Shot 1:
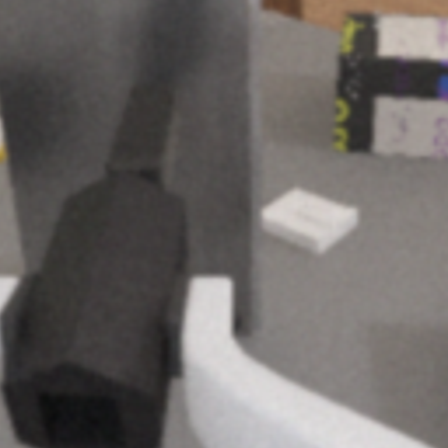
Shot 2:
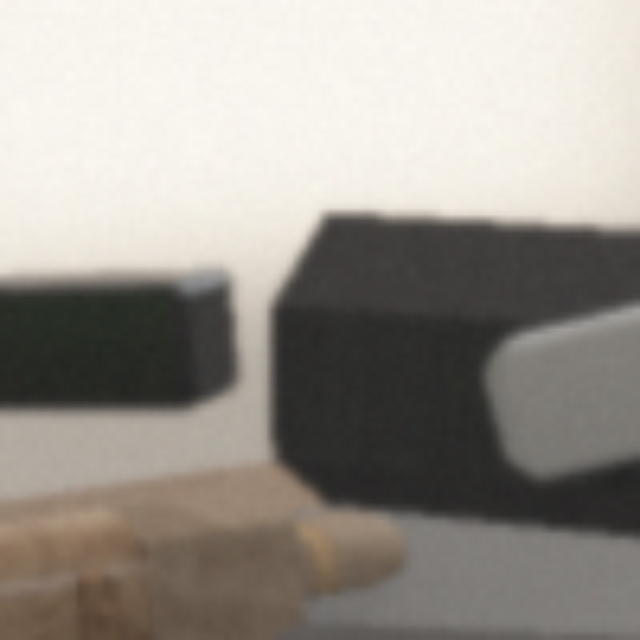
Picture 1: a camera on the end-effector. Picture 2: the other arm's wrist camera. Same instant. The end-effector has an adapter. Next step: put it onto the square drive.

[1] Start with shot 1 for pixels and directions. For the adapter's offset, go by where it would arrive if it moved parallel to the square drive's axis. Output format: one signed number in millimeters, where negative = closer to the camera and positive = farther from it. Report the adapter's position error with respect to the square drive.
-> 2

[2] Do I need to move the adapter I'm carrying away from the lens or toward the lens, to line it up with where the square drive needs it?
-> I need to move it toward the lens.

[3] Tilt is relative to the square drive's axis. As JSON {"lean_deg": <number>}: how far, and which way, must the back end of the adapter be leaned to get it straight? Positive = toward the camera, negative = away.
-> {"lean_deg": 4}

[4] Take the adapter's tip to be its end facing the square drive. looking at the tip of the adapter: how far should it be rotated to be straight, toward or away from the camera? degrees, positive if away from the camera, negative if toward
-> +4°
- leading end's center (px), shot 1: x=128, y=224
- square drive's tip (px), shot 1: x=134, y=189
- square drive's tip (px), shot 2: x=215, y=337
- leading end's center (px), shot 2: x=323, y=359
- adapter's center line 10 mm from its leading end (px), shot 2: x=454, y=370
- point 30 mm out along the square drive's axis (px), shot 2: x=611, y=334
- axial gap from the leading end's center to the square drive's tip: 8 mm
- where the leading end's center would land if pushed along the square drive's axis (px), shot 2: x=216, y=361
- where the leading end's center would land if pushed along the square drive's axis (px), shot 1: x=134, y=197
